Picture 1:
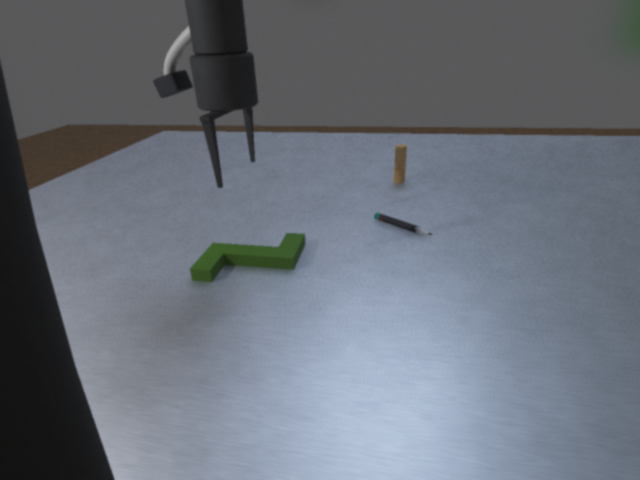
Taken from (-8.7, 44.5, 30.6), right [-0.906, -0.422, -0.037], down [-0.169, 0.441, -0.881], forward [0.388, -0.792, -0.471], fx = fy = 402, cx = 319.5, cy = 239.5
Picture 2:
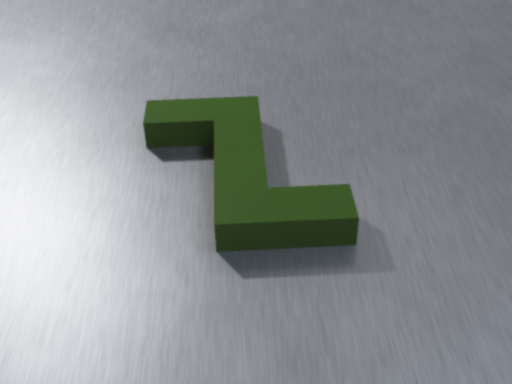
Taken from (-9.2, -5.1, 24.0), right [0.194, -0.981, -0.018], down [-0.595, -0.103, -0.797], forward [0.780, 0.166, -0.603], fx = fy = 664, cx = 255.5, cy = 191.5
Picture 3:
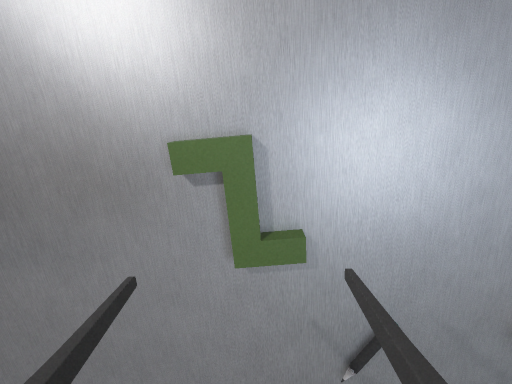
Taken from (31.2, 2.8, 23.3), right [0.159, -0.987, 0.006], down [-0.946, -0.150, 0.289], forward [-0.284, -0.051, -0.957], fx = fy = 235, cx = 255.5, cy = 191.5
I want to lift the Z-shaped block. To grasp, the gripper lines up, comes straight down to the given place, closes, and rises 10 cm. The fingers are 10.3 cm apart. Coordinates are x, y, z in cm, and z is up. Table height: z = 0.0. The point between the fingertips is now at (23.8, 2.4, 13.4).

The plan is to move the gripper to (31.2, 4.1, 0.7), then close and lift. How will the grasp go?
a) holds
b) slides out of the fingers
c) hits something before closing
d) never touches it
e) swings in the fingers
d

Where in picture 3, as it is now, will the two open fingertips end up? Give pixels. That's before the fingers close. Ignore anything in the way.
(185, 120) and (297, 116)

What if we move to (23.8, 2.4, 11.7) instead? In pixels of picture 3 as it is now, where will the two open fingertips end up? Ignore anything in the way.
(150, 261) and (333, 254)

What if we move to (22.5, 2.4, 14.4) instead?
(125, 317) and (345, 309)

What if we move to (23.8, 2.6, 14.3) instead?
(120, 292) and (347, 284)

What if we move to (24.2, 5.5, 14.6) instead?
(50, 281) and (288, 272)

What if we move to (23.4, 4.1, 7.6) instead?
(149, 231) and (290, 225)

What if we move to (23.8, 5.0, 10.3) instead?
(116, 242) and (283, 236)

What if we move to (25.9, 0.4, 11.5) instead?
(189, 231) and (377, 224)

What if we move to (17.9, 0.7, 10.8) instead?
(179, 332) and (332, 326)
